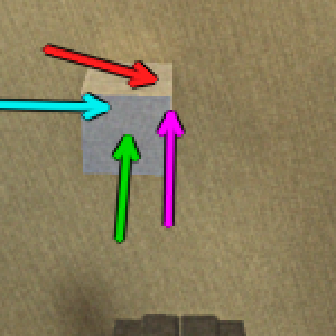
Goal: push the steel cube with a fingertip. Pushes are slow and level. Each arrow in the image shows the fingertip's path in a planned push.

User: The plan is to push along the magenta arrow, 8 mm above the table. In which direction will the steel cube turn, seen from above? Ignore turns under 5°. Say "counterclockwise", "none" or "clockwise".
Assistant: counterclockwise
